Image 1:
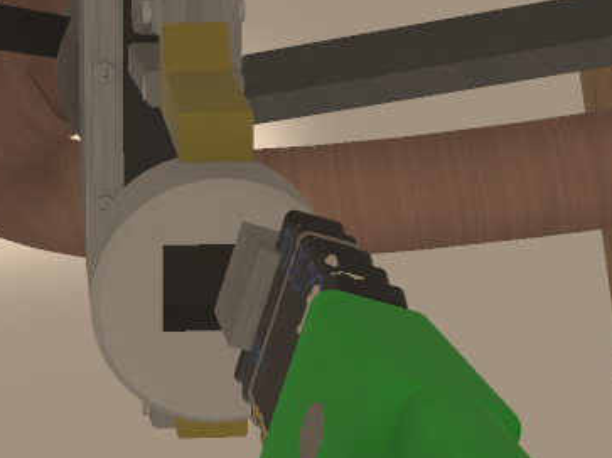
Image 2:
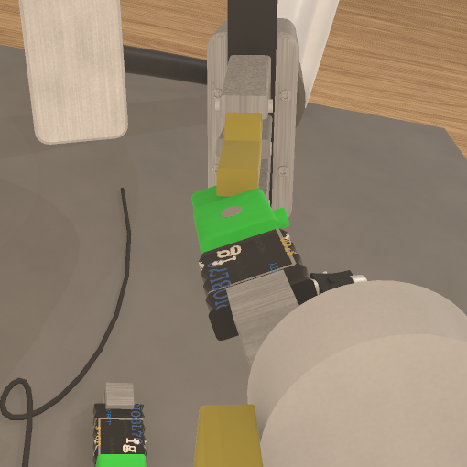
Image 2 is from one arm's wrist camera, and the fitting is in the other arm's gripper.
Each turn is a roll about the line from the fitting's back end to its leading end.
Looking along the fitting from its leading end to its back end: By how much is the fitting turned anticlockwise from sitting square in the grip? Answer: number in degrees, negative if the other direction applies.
17

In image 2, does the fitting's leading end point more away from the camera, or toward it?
toward
